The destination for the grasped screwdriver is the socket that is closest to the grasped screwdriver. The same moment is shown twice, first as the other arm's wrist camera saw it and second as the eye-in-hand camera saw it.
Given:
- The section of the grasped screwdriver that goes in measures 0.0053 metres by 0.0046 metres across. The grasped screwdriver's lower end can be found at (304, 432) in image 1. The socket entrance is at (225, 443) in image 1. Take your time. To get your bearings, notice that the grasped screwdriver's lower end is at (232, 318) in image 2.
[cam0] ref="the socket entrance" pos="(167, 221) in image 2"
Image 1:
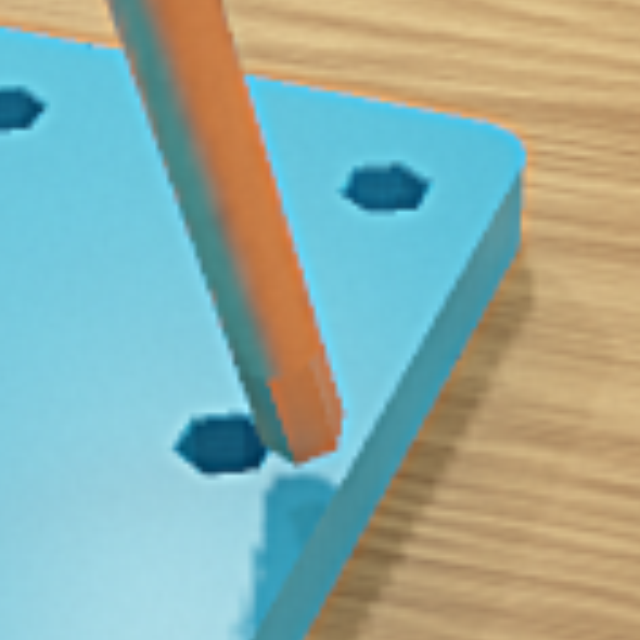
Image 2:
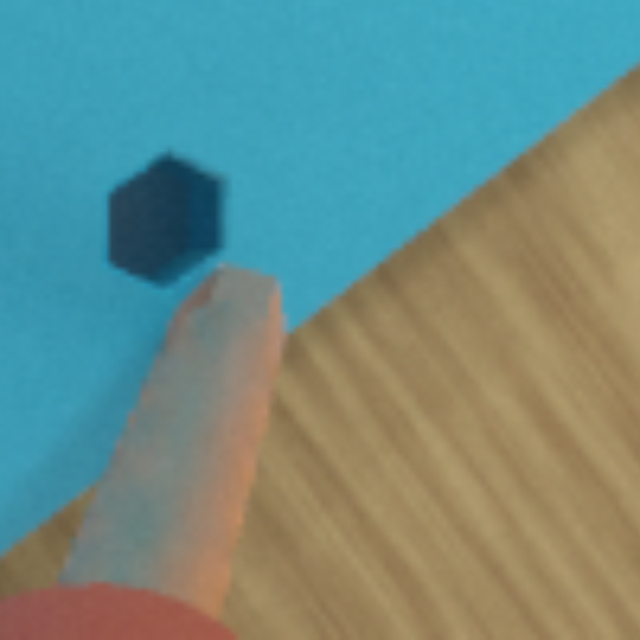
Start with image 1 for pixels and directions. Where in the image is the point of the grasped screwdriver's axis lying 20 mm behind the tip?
(241, 237)
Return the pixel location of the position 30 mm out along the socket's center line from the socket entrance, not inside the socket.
(213, 12)
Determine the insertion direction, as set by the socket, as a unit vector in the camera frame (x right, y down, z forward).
[0.02, 0.72, 0.69]
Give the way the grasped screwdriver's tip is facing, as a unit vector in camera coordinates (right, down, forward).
[0.19, 0.46, 0.87]
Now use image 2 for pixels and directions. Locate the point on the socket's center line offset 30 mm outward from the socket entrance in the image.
(368, 210)
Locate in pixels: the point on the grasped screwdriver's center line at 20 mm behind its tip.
(197, 422)
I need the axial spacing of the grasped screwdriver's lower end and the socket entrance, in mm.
3
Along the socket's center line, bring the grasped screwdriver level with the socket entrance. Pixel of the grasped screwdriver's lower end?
(218, 317)
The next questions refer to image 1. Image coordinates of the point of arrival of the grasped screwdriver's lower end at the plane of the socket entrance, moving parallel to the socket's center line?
(304, 463)
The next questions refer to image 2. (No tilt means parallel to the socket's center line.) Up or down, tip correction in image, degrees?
Down 10°
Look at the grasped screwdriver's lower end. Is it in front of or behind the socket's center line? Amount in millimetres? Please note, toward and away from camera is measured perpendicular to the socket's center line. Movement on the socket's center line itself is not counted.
3 mm behind
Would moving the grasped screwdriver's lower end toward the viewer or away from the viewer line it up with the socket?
toward
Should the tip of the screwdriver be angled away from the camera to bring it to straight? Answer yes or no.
no
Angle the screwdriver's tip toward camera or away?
toward
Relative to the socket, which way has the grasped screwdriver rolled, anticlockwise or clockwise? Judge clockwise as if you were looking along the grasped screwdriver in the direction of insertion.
anticlockwise
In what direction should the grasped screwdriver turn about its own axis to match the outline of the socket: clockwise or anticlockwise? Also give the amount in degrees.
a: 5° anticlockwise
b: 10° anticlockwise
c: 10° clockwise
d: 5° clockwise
c
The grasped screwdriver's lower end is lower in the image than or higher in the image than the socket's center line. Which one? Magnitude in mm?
4 mm lower
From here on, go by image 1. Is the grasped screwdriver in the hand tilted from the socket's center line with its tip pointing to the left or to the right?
right
